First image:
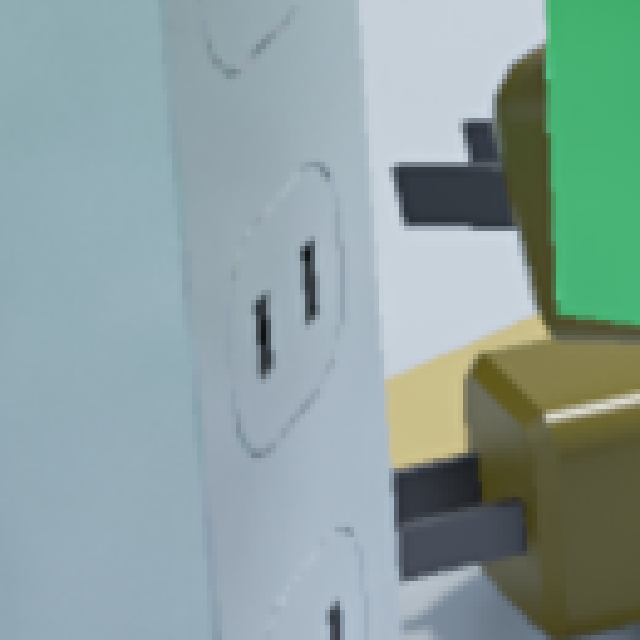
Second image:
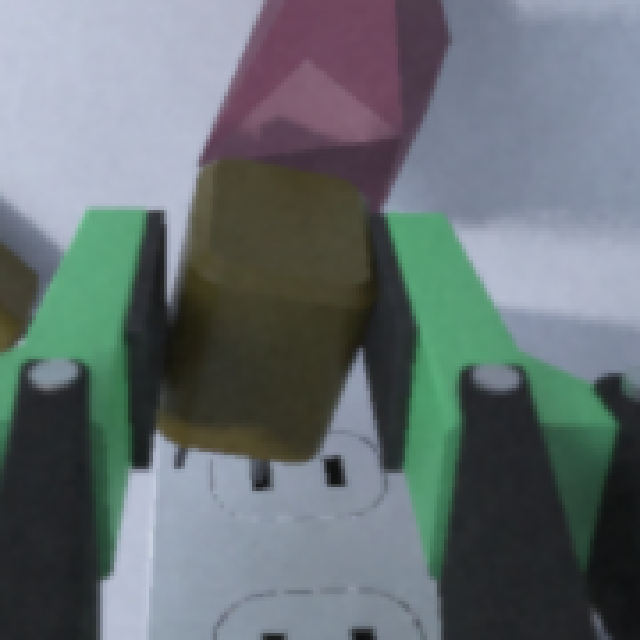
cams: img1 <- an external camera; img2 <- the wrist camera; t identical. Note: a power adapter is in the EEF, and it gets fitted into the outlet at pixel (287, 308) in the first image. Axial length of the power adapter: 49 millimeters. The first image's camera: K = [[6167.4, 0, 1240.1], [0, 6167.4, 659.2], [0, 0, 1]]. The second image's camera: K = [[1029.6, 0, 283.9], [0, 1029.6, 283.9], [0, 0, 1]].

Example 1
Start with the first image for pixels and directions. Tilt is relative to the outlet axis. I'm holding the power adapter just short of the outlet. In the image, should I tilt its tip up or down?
Up

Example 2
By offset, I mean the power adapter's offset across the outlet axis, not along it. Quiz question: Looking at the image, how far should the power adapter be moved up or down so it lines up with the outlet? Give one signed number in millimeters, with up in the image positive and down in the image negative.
-14.5 mm

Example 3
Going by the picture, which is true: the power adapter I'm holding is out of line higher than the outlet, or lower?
higher

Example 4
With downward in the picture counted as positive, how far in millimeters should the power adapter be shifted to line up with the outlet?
+14.5 mm

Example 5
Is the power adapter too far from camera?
Yes

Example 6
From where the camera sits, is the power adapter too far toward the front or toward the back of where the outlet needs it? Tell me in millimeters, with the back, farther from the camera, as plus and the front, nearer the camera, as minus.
+8.1 mm

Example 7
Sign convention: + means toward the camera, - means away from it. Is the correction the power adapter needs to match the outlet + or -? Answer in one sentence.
The correction is +.

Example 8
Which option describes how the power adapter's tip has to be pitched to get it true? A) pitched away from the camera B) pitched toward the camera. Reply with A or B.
B

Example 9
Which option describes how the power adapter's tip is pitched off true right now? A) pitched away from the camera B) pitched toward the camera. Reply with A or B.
A
